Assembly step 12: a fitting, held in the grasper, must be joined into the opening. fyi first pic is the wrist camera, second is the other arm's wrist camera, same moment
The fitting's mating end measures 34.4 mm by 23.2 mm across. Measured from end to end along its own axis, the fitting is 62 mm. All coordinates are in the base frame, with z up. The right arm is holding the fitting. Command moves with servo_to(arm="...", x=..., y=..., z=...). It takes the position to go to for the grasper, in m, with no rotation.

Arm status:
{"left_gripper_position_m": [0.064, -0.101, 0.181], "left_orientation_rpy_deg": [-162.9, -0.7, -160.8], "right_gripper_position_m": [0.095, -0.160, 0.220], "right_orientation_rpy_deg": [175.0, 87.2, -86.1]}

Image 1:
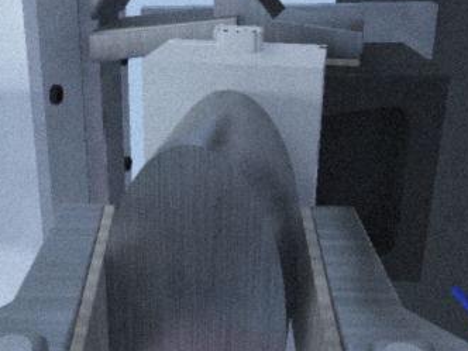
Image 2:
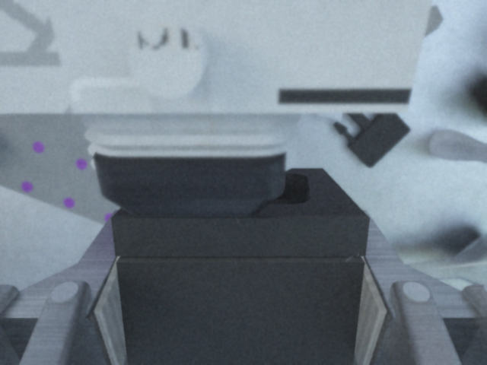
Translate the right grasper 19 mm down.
servo_to(arm="right", x=0.095, y=-0.160, z=0.201)
